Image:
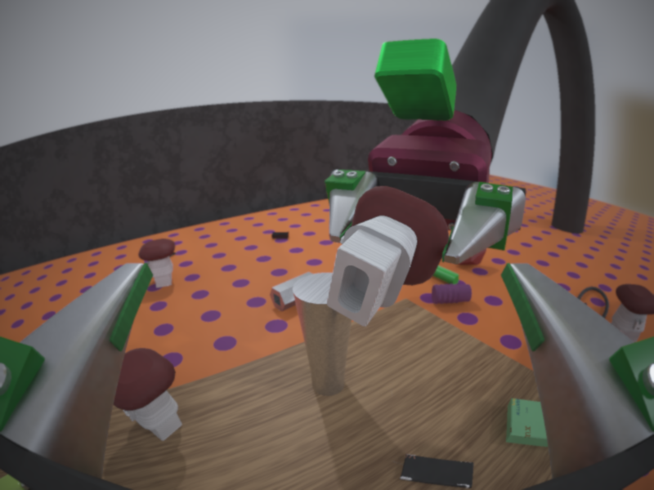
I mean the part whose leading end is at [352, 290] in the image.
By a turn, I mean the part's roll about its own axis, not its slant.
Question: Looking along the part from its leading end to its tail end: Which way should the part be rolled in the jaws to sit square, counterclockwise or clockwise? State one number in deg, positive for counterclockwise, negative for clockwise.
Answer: 17
